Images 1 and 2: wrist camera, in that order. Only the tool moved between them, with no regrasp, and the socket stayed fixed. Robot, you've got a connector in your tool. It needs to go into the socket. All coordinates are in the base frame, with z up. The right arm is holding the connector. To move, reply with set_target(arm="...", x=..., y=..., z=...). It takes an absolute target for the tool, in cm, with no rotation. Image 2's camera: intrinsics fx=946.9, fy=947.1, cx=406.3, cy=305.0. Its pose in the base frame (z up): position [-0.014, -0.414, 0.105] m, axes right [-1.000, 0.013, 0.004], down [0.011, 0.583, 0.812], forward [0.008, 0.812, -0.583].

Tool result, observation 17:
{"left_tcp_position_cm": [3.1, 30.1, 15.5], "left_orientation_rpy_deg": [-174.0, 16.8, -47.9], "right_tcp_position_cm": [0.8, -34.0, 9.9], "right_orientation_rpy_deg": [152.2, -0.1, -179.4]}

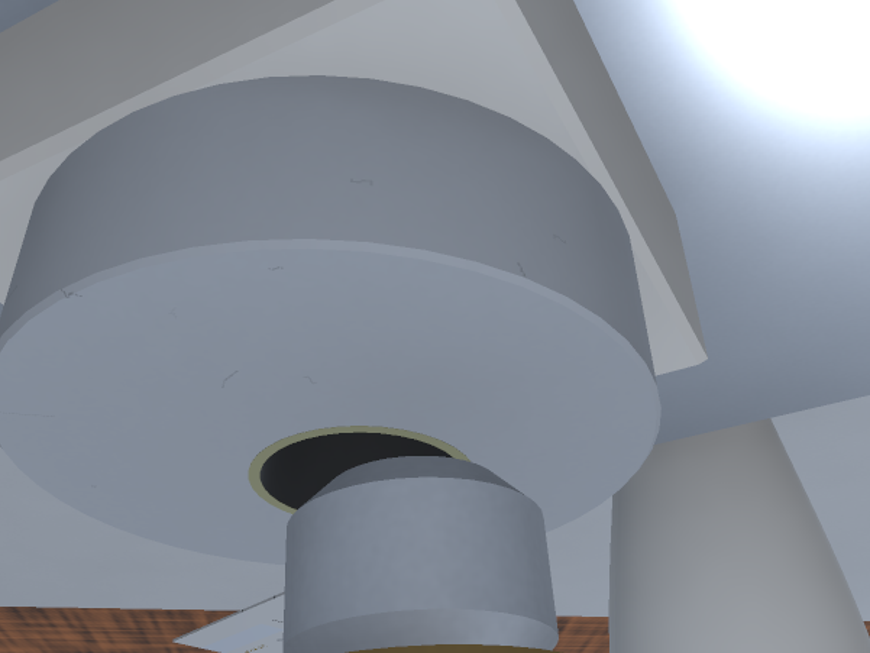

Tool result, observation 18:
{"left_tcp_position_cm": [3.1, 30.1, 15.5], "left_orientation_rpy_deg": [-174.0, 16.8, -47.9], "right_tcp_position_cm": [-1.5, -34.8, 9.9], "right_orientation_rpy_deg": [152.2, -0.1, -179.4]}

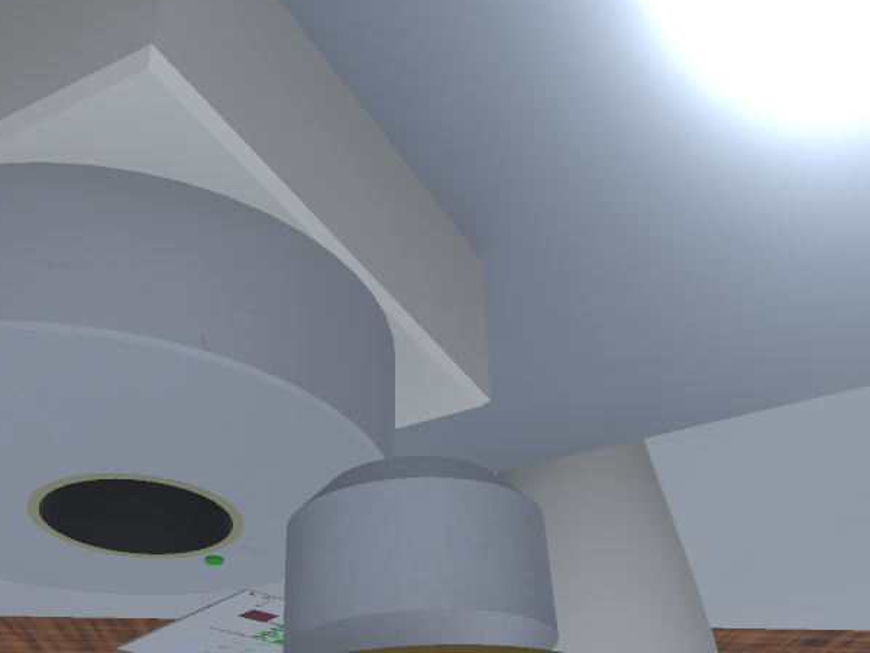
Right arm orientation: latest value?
[152.2, -0.1, -179.4]

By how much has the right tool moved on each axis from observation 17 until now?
[-2.3, -0.8, 0.0]

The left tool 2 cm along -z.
set_target(arm="left", x=3.1, y=30.1, z=13.5)
